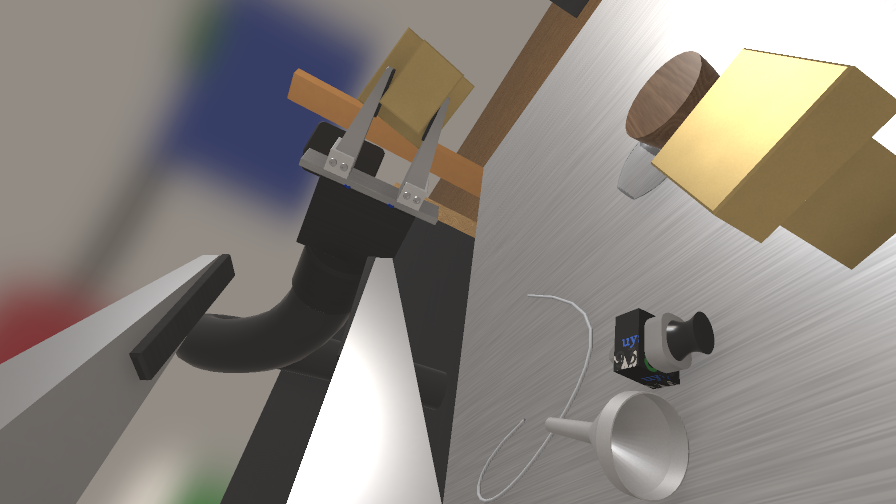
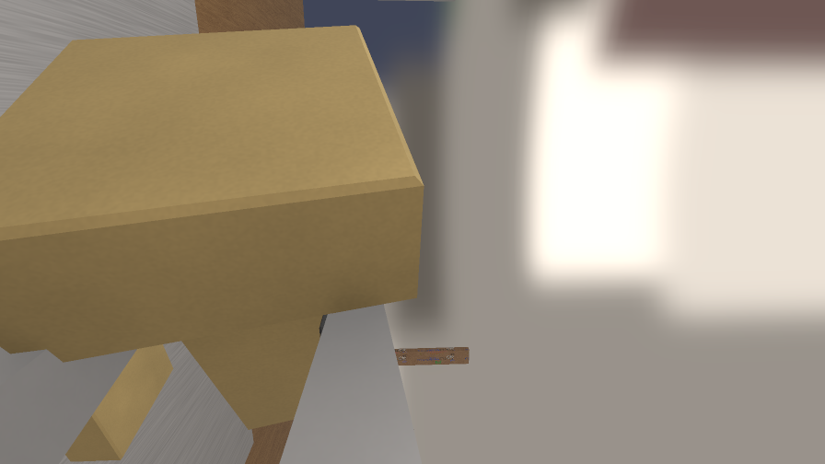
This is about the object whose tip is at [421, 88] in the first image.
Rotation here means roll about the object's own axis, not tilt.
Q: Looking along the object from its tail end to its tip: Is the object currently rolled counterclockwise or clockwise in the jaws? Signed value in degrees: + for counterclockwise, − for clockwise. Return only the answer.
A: 13
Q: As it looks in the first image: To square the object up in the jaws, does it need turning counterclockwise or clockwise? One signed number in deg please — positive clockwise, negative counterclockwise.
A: -13
